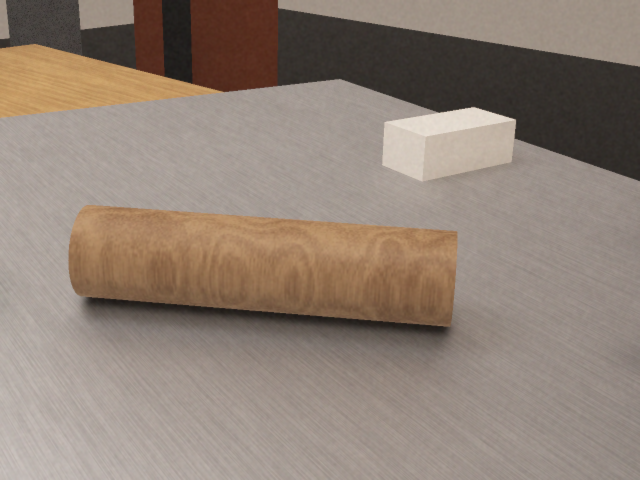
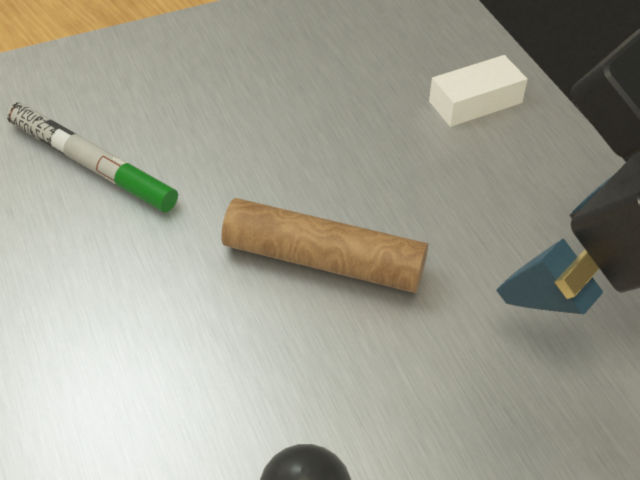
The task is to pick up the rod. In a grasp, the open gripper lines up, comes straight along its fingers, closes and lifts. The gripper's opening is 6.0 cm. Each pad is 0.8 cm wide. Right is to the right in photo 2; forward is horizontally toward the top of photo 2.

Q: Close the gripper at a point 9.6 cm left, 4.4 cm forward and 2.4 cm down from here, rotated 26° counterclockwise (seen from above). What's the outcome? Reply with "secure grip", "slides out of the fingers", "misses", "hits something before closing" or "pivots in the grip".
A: misses
